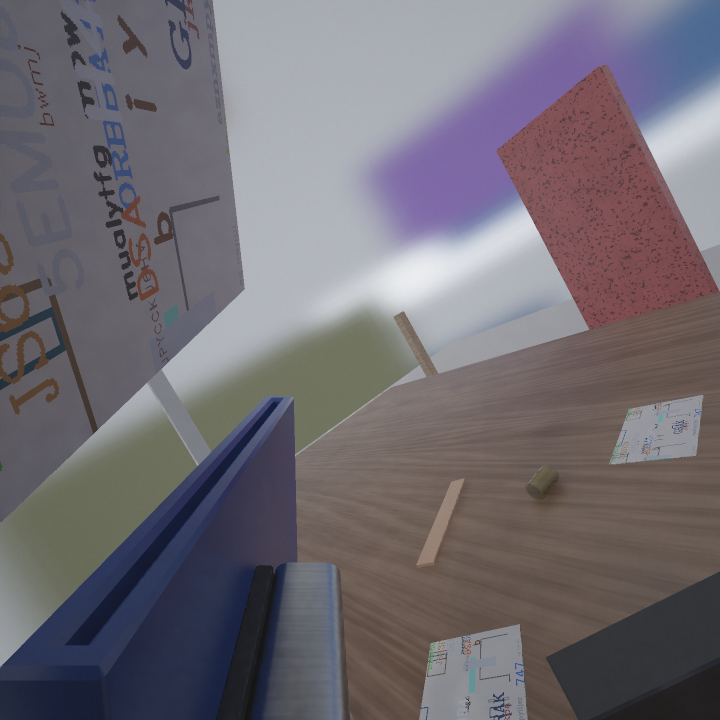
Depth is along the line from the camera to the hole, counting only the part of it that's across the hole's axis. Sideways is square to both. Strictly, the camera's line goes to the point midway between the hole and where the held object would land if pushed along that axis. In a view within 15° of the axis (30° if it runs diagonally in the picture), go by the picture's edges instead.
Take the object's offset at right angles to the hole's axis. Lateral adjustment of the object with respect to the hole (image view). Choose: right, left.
Right
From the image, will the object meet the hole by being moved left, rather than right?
No
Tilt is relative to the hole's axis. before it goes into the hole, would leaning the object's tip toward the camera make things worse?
no
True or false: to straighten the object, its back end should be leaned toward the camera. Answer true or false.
false
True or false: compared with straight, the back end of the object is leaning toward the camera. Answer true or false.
true
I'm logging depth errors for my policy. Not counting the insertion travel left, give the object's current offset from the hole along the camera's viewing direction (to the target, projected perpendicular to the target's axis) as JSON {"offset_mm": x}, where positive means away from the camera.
{"offset_mm": 4.6}
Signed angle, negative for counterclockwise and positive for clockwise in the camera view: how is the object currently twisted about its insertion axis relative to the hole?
3°
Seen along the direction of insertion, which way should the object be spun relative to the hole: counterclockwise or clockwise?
It should be spun counterclockwise.
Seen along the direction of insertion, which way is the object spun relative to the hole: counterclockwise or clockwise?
It's spun clockwise.
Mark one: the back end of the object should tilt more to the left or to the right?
right
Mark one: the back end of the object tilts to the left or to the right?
left
